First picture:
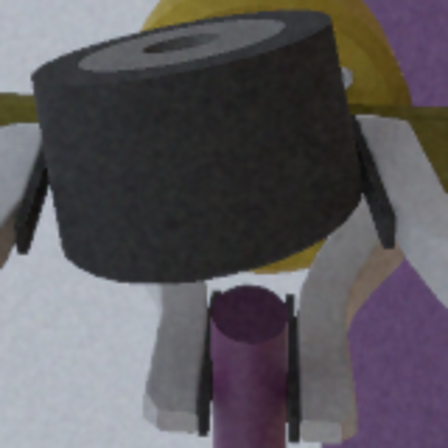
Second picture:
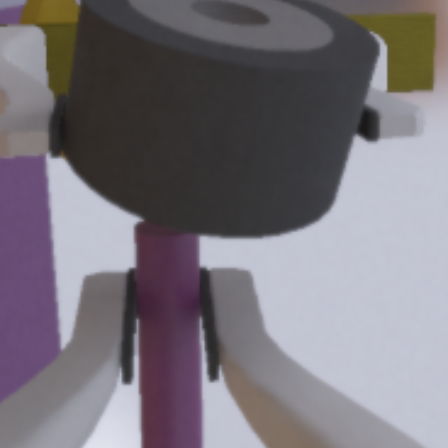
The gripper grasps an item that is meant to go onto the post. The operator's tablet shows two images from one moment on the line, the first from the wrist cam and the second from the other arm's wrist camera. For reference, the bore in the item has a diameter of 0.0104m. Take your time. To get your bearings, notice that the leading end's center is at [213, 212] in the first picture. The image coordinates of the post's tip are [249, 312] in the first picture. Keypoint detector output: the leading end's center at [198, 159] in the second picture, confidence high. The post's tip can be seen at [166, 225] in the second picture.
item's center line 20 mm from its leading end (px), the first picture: [184, 56]
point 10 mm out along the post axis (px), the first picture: [249, 244]
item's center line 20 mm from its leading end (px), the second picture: [227, 24]
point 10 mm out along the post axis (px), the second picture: [164, 159]
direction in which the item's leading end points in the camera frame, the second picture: [-0.17, 0.92, 0.36]
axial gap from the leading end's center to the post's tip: 10.8 mm
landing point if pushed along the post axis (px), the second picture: [200, 235]
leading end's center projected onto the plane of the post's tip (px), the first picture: [214, 284]
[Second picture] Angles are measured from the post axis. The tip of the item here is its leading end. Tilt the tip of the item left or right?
Right
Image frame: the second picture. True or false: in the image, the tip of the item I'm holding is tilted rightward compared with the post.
False
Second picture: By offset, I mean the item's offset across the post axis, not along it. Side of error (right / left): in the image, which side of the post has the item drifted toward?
Right
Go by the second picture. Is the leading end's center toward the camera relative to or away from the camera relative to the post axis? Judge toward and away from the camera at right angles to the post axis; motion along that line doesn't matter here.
toward
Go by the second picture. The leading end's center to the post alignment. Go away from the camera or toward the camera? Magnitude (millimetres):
away, 4.4 mm
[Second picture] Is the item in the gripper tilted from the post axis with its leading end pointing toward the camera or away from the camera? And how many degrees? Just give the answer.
away, 15°
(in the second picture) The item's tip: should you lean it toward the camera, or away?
toward
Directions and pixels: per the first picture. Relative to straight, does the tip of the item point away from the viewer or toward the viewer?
toward
